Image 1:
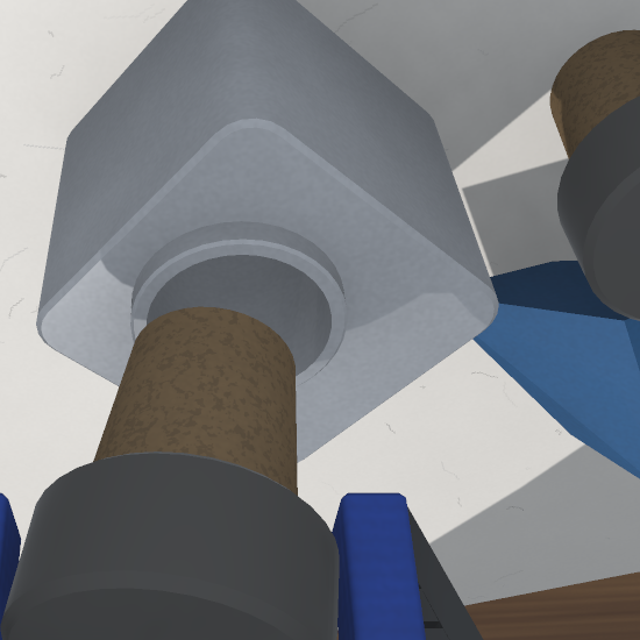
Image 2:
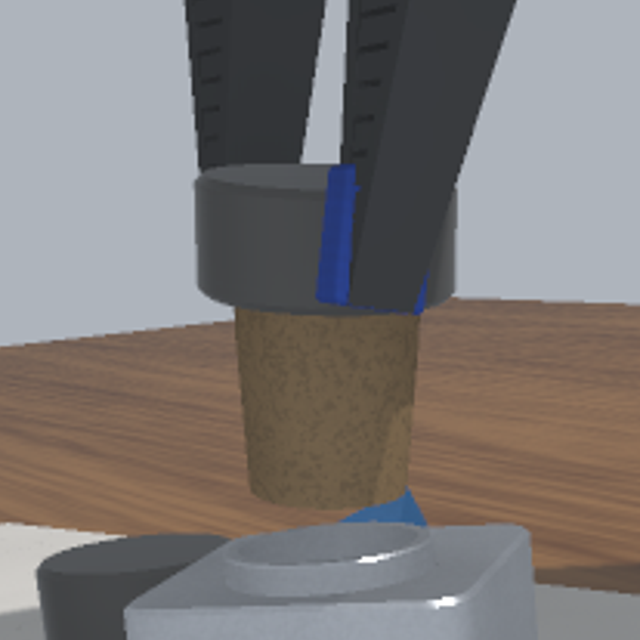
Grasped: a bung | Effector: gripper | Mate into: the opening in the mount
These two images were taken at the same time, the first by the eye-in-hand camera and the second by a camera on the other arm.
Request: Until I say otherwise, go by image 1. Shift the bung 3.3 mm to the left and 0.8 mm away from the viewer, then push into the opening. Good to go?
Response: Not yet. That move goes the wrong way. Tilt the bung's back end 8° to the right and 2° toward the viewer, pivoting on its leading end. Move the bung 3.3 mm to the right and 0.8 mm away from the viewer. Then push it straight in.

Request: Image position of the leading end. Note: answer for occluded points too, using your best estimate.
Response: (212, 366)

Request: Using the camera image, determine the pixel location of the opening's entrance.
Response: (238, 327)

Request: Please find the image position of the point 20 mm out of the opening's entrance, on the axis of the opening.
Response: (246, 451)

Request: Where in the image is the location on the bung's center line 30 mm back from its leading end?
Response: (176, 593)

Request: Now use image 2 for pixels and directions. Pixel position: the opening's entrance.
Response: (328, 542)

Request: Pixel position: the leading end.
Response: (328, 488)

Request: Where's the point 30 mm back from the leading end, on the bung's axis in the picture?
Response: (327, 246)

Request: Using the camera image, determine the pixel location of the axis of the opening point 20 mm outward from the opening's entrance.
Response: (312, 386)

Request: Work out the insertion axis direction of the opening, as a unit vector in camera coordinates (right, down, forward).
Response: [0.07, 0.97, 0.24]

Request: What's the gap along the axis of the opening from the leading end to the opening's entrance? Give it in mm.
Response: 7.5 mm

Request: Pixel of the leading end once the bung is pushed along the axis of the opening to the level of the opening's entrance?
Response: (335, 546)

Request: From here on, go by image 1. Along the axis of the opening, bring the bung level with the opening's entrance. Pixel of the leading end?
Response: (211, 323)

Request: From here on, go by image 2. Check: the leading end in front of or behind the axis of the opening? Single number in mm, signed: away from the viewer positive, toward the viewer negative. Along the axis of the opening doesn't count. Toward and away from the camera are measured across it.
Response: -3.4

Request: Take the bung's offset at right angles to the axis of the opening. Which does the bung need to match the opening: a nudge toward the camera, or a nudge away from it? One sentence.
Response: It needs a nudge away from the camera.

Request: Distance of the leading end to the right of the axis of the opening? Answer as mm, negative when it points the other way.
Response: 0.7

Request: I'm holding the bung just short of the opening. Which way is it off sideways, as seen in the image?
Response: Right.
